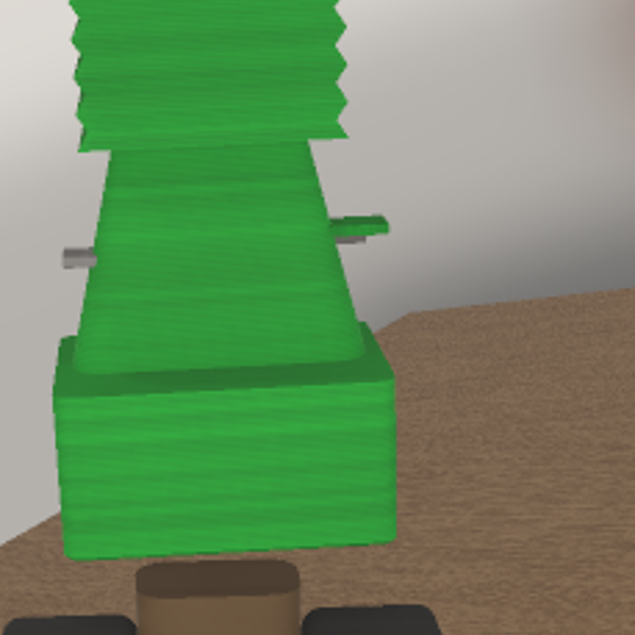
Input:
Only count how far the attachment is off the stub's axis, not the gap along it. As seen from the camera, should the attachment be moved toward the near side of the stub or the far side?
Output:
near
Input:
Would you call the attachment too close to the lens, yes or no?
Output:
No
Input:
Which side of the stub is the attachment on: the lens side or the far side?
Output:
the far side
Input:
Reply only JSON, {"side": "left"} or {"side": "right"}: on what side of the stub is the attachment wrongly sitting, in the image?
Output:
{"side": "right"}
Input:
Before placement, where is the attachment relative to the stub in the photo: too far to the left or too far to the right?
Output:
It's too far to the right.
